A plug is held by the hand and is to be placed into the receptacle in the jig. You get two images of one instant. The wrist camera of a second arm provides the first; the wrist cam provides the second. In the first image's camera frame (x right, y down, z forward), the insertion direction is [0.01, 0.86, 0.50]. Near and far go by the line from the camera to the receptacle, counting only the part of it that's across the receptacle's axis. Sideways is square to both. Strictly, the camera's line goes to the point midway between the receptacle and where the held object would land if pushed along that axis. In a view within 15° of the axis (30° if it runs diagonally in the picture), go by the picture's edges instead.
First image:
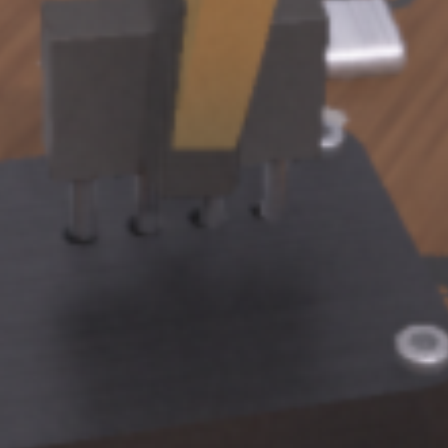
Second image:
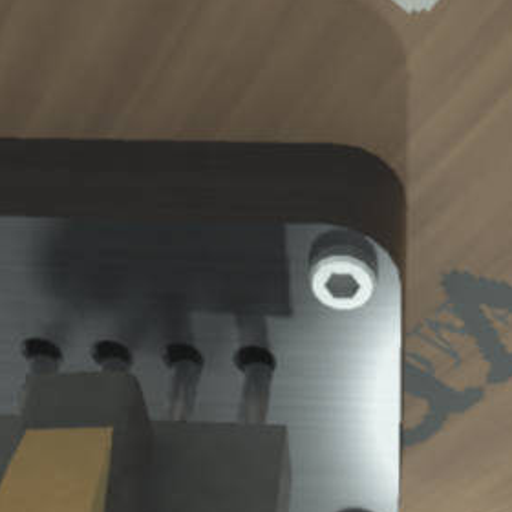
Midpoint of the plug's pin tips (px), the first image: [179, 222]
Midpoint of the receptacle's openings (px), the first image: [175, 221]
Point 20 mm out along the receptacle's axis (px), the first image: [173, 86]
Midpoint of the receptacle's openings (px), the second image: [147, 357]
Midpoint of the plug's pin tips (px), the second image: [151, 368]
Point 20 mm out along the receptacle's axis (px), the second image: [104, 504]
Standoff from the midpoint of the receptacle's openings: 1 mm
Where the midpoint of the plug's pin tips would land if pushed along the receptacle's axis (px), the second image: [152, 365]
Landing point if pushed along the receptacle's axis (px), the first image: [179, 226]

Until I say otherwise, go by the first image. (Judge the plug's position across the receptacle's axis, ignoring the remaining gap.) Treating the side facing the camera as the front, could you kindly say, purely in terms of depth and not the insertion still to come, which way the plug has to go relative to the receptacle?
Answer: Toward the back

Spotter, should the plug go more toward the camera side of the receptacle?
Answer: No

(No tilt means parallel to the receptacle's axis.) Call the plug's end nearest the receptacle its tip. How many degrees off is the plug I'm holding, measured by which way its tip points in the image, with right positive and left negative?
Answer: -1.6°

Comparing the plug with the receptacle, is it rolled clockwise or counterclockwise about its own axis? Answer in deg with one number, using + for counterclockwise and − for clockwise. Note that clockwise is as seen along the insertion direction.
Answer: -1.5

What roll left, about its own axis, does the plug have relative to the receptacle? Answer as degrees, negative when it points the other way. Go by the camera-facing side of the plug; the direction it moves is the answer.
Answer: 1.5
